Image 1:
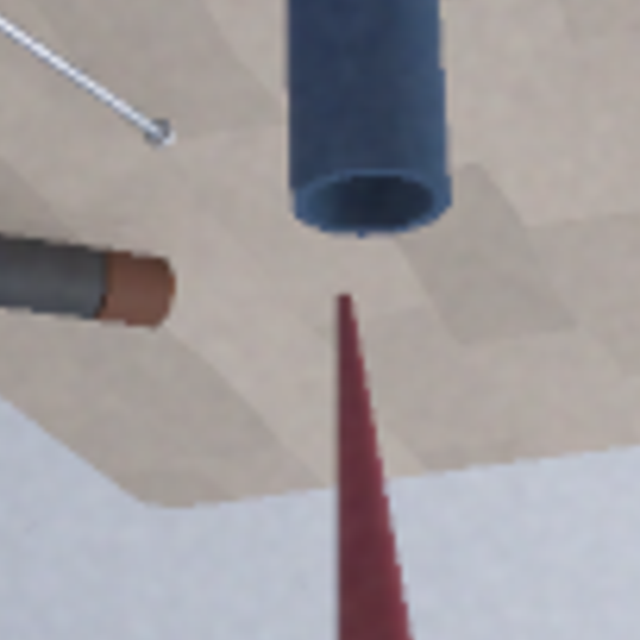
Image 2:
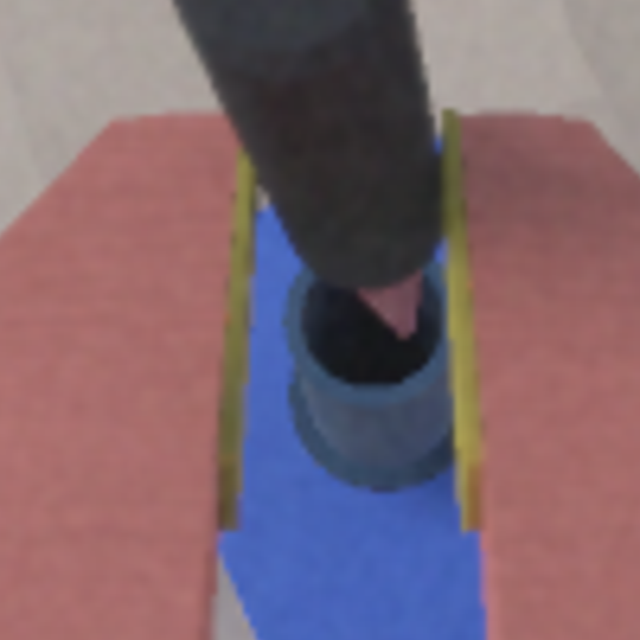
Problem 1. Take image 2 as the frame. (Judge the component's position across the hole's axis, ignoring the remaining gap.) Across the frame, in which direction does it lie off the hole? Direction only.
right

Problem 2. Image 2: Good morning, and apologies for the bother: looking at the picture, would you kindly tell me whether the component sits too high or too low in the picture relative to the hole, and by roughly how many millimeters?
Too low, by 3 mm

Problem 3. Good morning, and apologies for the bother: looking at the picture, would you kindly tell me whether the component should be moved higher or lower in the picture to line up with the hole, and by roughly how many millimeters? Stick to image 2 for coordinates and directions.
Higher, by 3 mm

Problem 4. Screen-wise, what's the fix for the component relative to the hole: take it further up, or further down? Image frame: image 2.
Take it further up on the screen.

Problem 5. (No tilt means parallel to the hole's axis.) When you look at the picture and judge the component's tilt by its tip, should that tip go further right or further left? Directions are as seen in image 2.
The tip should go further left.

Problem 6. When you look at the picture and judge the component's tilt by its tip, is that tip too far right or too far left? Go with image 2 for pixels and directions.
The tip is too far right.
